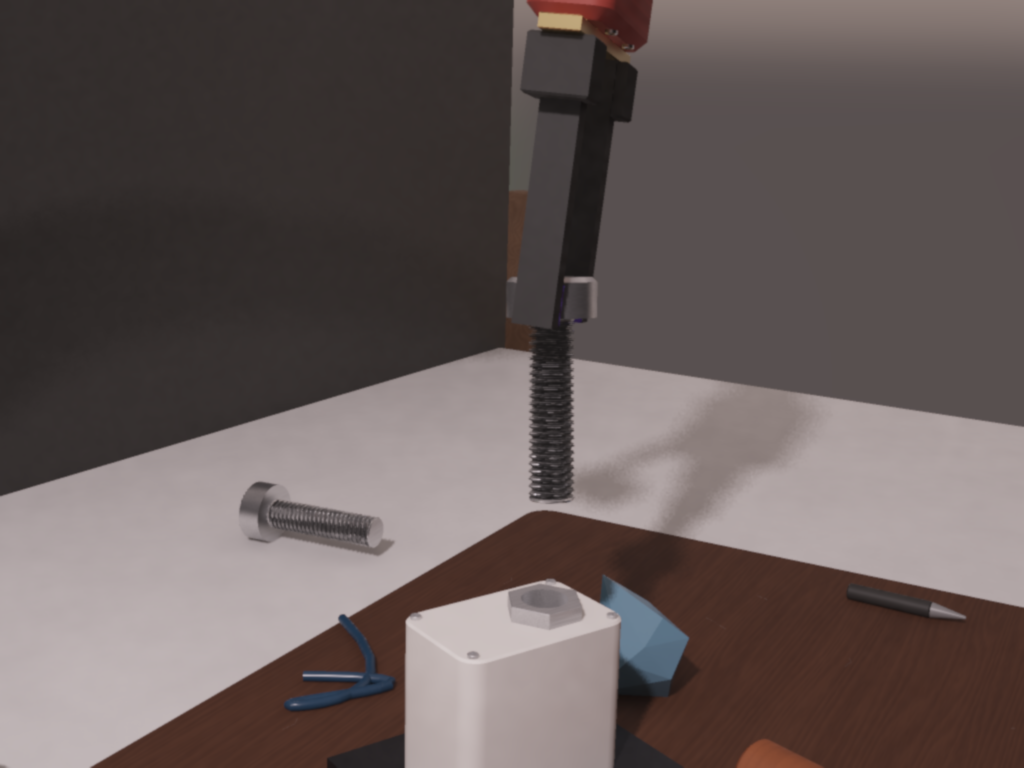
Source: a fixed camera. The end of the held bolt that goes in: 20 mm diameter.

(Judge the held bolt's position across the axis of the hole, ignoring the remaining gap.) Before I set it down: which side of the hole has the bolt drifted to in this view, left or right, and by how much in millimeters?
Right, 1.4 millimeters

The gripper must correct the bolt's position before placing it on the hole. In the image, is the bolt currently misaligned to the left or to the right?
To the right

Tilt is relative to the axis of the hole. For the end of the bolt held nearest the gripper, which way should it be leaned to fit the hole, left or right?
right

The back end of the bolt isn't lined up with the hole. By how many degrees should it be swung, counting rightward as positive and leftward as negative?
+1.9°

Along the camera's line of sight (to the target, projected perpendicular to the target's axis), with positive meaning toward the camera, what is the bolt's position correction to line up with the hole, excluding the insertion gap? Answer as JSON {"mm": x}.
{"mm": 5.0}

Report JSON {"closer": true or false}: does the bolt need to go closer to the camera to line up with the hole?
{"closer": true}

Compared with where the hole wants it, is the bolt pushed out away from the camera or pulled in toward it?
Pushed out

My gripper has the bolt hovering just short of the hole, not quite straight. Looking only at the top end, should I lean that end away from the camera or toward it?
Toward the camera.

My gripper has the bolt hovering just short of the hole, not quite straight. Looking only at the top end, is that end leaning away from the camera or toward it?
Away from the camera.
